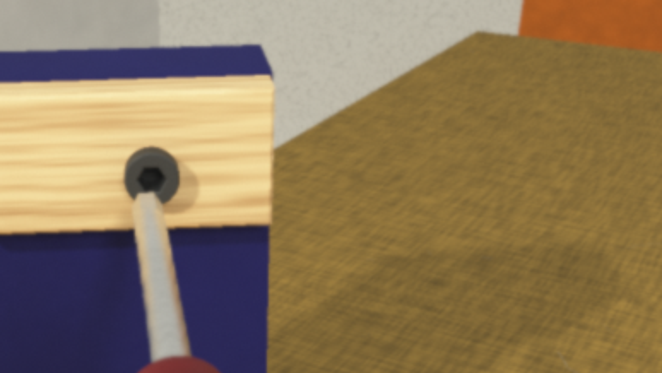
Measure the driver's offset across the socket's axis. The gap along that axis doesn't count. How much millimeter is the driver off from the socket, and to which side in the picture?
1.4 mm to the left

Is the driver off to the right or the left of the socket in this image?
The left

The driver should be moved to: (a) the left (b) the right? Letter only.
b

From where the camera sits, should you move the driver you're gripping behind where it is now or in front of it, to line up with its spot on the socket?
Behind

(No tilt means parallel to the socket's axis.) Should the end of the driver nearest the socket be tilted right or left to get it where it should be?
right

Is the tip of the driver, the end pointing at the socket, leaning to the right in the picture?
No
